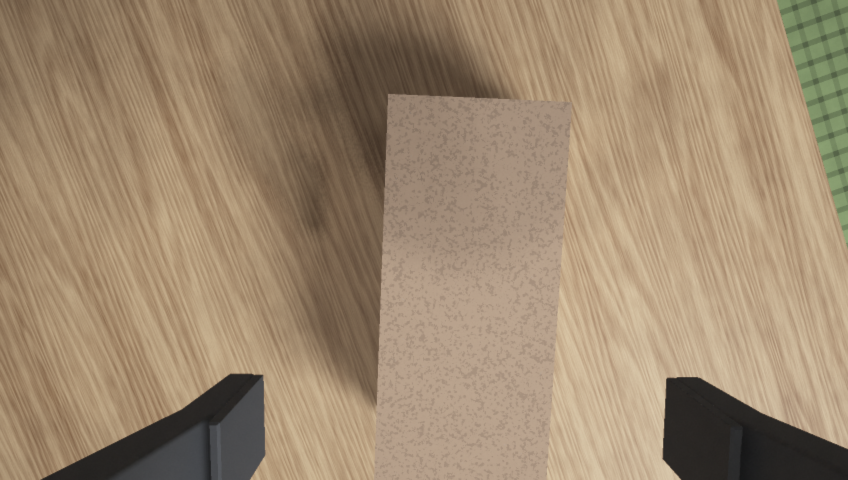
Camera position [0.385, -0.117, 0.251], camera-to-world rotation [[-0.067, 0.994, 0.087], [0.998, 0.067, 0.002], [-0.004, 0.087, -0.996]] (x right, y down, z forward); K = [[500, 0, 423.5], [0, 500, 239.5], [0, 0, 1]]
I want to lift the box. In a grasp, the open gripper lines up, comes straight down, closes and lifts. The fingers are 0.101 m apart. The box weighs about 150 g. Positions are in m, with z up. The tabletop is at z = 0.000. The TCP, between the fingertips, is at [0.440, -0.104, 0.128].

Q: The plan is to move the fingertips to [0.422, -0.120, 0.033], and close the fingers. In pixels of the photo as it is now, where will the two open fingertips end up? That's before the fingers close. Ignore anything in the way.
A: [298, 280] and [528, 282]

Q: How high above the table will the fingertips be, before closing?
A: 0.033 m

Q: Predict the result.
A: A finger hits the box on the way in.
